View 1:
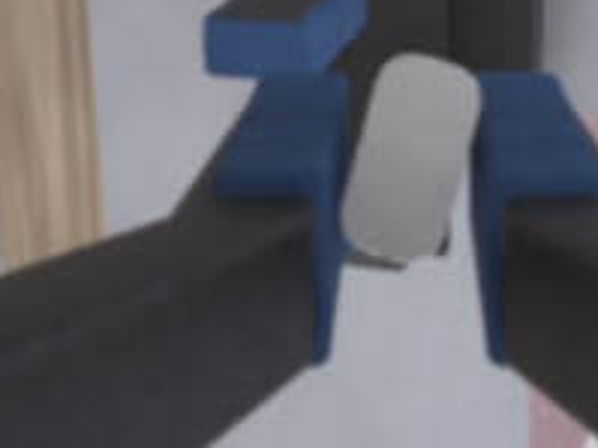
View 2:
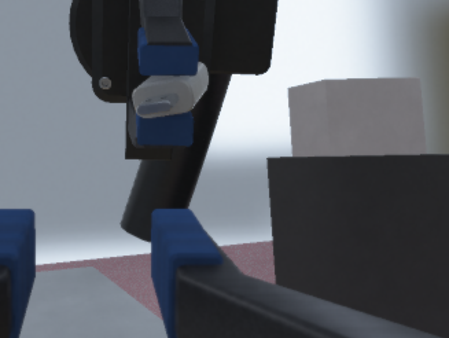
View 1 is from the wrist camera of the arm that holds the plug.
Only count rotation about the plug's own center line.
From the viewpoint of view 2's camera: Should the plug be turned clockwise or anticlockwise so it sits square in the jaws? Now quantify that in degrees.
16 degrees clockwise
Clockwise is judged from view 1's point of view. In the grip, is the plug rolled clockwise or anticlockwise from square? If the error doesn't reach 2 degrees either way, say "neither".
clockwise
